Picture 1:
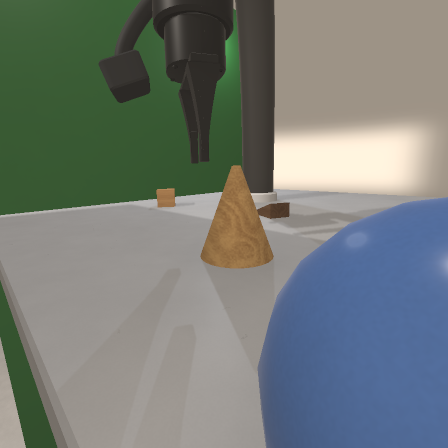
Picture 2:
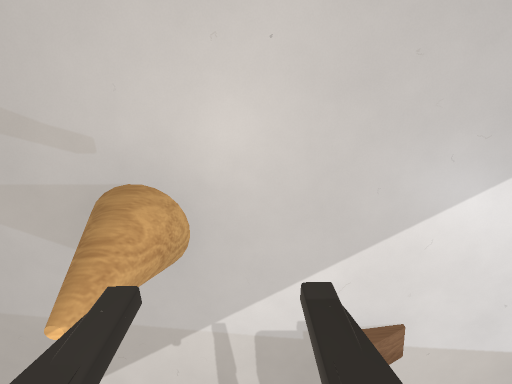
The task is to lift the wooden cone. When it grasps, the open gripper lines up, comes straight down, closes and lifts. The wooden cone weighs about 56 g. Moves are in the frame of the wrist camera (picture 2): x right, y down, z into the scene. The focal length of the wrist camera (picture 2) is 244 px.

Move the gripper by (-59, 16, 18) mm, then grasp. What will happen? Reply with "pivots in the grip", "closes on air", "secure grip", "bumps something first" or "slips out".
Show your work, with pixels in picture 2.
Open fingertips: (15, 314) and (147, 311)
Their height above the table: 68 mm
Way in: clear.
The fingers overlap it by 9 mm from their tips.
Width at the pads: 12 mm
Once gripped, the pads press on it about 20° from head-on.
Weight: about 56 g
Center of mass: (125, 248), 0 mm horizontally from the middle of where it's gripped
The pads can hold that.
Answer: secure grip

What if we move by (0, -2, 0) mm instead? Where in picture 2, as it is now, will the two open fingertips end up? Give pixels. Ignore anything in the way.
(141, 288) and (300, 285)

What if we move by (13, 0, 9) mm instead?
(189, 284) and (332, 281)

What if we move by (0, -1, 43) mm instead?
(181, 256) and (284, 255)

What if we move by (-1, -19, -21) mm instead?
(93, 254) and (310, 250)
